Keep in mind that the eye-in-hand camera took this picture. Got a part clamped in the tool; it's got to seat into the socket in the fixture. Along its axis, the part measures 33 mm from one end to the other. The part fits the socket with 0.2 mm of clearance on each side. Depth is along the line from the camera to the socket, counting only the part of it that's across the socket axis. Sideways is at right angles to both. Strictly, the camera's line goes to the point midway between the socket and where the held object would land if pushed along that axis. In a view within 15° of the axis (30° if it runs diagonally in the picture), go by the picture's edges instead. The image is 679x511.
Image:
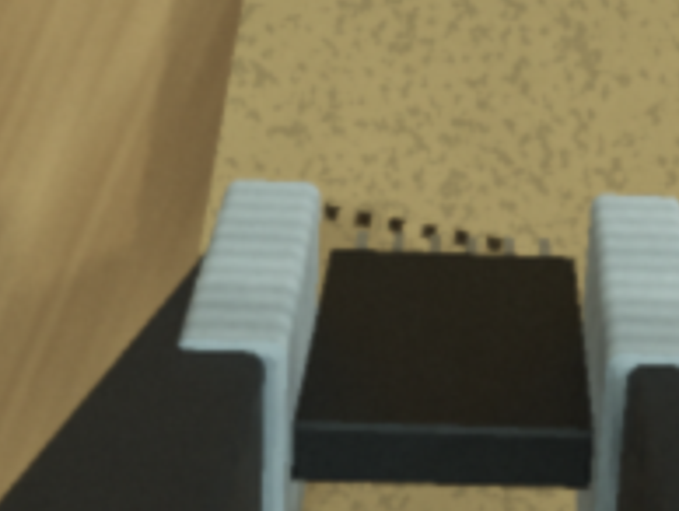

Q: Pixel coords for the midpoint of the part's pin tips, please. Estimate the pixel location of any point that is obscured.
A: (454, 240)
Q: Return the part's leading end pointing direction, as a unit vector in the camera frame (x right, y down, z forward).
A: [-0.07, -0.21, 0.97]
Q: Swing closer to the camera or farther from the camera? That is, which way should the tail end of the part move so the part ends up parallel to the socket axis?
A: Closer
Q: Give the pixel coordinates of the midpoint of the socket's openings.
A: (411, 229)
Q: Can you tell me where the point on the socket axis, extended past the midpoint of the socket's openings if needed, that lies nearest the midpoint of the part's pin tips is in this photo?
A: (389, 272)
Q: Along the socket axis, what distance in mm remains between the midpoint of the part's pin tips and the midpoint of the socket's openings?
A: 12.2 mm
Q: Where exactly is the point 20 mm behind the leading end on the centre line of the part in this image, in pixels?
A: (447, 359)
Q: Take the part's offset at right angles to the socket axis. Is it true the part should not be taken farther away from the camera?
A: No
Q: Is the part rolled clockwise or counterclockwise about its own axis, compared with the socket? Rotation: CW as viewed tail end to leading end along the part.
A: Counterclockwise
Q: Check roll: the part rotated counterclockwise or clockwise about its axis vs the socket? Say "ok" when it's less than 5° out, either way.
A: Counterclockwise
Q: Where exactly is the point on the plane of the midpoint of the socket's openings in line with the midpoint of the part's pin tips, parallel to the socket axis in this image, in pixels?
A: (470, 199)
